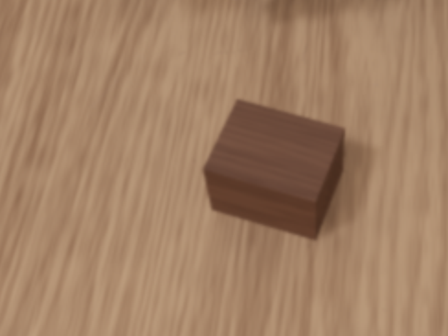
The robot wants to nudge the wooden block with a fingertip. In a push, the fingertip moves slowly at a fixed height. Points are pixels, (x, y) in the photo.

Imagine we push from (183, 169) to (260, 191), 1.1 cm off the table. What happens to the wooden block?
It slides, and turns counterclockwise by about 35° (seen from above).

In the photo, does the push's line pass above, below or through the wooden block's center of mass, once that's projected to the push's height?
Below it

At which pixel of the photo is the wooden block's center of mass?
(276, 169)

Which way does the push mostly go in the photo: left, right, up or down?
right
